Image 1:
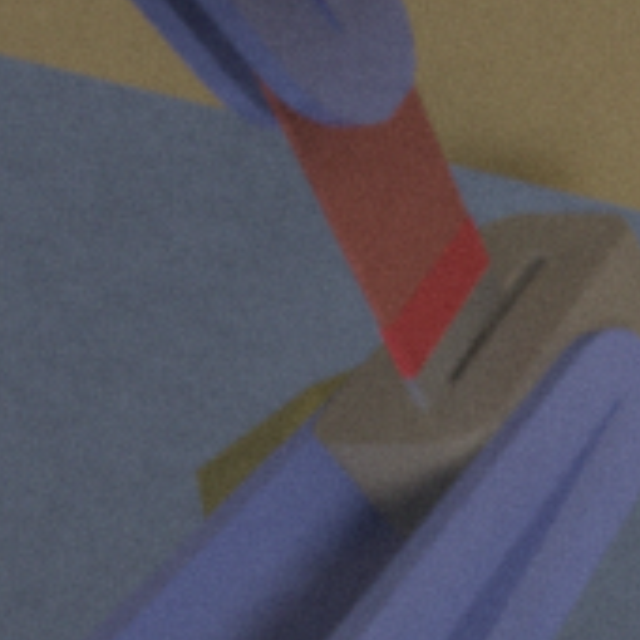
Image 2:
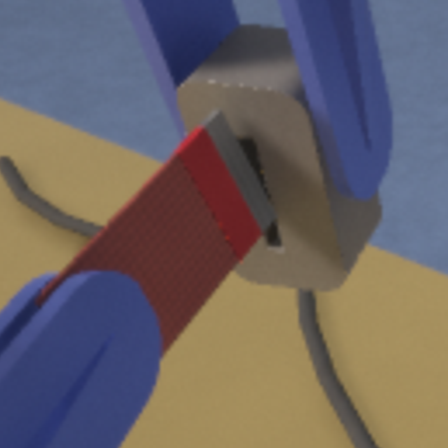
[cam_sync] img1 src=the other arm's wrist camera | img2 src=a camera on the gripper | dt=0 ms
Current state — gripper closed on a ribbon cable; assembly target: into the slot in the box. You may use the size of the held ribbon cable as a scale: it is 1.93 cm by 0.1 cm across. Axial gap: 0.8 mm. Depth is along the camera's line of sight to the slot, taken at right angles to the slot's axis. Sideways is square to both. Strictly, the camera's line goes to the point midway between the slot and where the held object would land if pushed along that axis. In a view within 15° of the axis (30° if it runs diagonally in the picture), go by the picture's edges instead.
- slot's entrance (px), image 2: x=260, y=196
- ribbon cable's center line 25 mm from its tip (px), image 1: x=367, y=136
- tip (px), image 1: x=463, y=347
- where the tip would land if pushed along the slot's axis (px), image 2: x=249, y=161
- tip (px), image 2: x=246, y=164
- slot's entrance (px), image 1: x=494, y=313
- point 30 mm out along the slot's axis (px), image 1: x=334, y=69

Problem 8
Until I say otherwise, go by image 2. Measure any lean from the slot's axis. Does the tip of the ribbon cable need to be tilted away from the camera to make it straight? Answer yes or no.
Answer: yes

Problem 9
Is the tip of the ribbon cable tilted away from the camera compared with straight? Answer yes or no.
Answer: no
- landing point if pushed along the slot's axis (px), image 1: x=466, y=353

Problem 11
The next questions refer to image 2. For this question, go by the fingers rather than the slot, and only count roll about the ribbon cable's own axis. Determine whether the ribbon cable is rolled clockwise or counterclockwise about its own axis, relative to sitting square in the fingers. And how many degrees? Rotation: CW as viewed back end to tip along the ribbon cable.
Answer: counterclockwise, 1°
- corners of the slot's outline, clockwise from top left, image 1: x=531, y=254, x=549, y=253, x=453, y=379, x=433, y=380
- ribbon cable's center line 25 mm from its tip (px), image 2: x=141, y=285

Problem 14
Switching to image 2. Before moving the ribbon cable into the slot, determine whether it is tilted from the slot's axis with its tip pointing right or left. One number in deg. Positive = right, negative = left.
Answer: 2
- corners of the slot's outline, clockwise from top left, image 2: x=237, y=137, x=252, y=139, x=282, y=250, x=268, y=248

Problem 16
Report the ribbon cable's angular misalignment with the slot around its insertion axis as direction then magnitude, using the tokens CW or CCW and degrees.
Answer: CCW 9
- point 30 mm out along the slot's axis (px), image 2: x=158, y=335

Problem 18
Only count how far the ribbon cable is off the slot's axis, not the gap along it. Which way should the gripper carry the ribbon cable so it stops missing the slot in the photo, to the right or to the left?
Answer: It should carry it to the right.

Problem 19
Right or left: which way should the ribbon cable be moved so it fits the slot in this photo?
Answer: right

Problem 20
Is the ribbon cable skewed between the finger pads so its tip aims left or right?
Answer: right

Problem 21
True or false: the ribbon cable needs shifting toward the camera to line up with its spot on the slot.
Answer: False

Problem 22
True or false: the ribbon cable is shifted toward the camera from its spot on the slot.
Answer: True

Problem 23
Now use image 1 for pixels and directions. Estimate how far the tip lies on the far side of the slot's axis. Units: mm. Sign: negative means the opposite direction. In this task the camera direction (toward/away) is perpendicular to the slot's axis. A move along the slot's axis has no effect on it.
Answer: -4.7

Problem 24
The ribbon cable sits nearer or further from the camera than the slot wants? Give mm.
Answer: Nearer, 4.7 mm.
